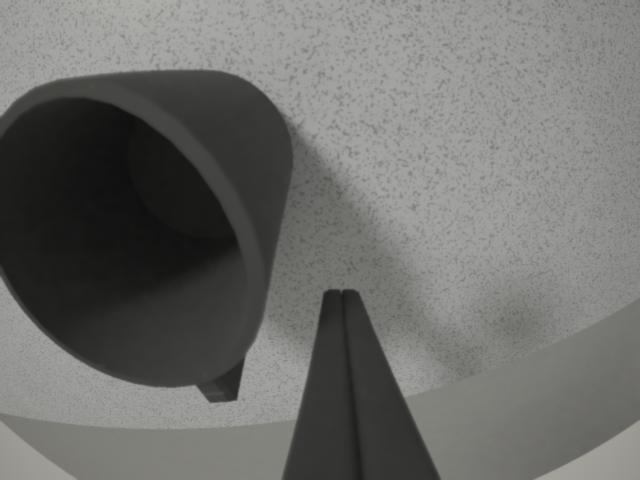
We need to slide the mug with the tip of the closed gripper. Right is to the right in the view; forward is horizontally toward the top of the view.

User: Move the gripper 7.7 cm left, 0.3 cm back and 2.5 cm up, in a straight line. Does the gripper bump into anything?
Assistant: Yes.
